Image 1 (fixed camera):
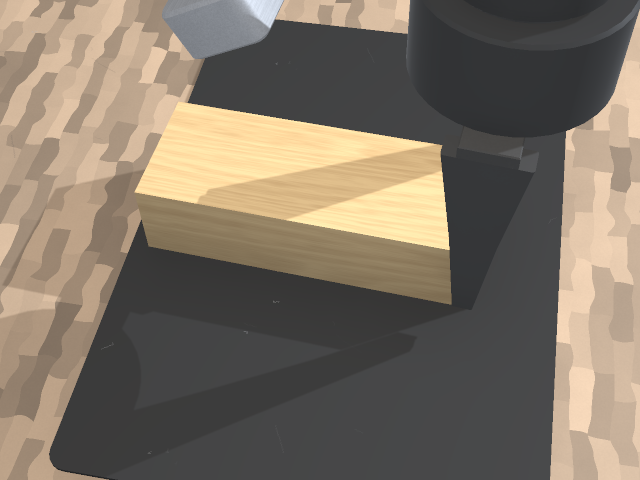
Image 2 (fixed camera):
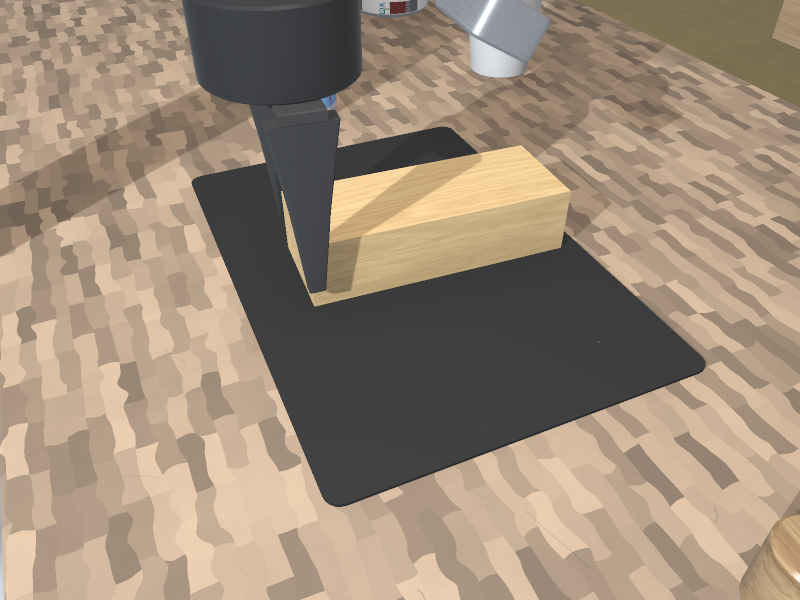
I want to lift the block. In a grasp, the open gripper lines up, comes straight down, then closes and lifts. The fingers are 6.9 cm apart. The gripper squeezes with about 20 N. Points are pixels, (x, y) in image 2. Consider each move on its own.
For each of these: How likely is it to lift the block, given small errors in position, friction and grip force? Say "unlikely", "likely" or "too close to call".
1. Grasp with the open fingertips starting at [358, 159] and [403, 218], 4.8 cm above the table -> unlikely
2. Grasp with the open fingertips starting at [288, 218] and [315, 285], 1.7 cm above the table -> likely
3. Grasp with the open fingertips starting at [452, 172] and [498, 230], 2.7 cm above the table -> likely
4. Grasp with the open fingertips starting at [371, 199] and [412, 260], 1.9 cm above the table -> likely
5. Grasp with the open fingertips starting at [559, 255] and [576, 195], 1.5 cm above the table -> unlikely
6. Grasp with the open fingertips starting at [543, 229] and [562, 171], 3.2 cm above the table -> unlikely
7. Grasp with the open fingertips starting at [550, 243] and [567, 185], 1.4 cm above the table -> unlikely
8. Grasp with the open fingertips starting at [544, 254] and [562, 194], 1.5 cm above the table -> unlikely
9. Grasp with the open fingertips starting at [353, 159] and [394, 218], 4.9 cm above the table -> unlikely
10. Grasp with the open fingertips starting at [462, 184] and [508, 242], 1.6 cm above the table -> likely
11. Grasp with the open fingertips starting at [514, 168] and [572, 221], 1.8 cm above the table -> too close to call
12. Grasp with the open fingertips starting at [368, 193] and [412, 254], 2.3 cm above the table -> likely
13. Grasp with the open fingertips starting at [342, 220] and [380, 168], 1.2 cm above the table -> unlikely
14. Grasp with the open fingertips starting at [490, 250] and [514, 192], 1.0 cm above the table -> unlikely
